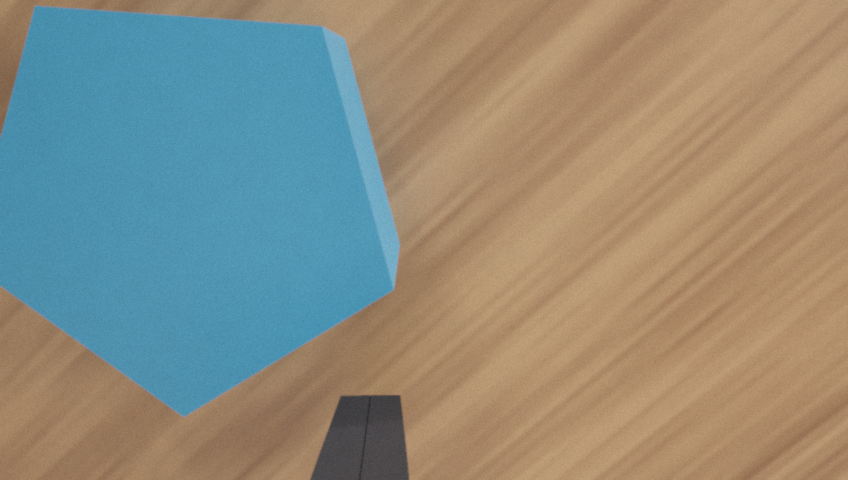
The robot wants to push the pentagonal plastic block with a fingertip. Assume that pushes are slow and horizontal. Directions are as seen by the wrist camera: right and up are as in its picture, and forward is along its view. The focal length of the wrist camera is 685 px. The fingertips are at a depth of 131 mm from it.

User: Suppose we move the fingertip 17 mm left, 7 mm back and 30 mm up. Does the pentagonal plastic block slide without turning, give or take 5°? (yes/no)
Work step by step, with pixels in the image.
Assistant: The push goes from [372, 420] to [276, 266].
In the image, it goes mostly up.
The center of mass is at [211, 192]. Projected to the push's height, it's at [221, 187].
The push's line passes through the center of mass.
Pushing up, through the center of mass, slides it with almost no turn.
Answer: yes
